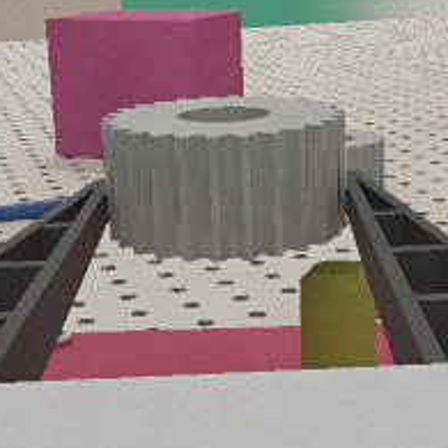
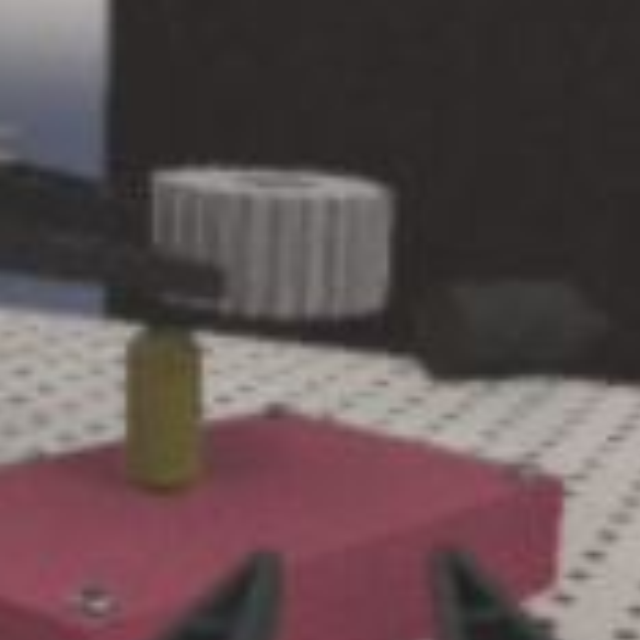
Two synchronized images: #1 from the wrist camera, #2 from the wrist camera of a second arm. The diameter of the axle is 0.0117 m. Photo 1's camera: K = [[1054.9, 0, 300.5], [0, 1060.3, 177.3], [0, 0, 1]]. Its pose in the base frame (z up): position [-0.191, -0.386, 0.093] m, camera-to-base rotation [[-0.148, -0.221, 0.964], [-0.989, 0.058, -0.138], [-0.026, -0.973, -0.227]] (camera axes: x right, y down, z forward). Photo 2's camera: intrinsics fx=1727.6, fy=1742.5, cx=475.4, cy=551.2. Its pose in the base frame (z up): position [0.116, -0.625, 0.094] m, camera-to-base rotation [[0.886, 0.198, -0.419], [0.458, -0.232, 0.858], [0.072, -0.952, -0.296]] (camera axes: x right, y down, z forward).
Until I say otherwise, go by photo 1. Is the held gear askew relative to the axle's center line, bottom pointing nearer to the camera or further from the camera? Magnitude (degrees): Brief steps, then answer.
If it were straight, the held gear would be seen about 74° from end-on
It's seen about 74° from end-on
Its top leans 74 - 74 = 0°
So: 0°

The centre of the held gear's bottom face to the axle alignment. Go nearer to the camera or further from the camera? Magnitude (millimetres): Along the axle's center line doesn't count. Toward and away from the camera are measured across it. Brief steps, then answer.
Photo 1: bottom at [228, 226], axle at [337, 267]
Photo 2: bottom at [269, 296], axle at [164, 332]
Let g be the gap along the axis, d the offset away from photo 1's camera, and s the offset to the right in photo 1
s ≈ -16.4 mm
In photo 1 it looks 6.5 mm out along the axis: 0.95 g + 0.31 d + 0.02 s = 6.5
In photo 2 it looks 16.1 mm across the axis (right is positive): 0.72 d - 0.69 s = 16.1
Solving: g = 5.0 mm, d = 6.6 mm
So: 6.6 mm nearer
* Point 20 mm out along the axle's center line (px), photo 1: [335, 135]
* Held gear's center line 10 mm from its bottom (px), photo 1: [226, 162]
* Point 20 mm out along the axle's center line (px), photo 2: [167, 198]
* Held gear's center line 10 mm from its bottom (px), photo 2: [271, 232]
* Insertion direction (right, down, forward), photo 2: [-0.07, 0.95, 0.30]
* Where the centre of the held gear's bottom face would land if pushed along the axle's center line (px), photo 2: [268, 328]
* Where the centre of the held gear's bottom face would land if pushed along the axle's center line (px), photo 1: [230, 257]

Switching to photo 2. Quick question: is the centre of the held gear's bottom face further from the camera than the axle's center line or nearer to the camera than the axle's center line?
Further

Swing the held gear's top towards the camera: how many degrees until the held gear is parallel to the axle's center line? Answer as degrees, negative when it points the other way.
0
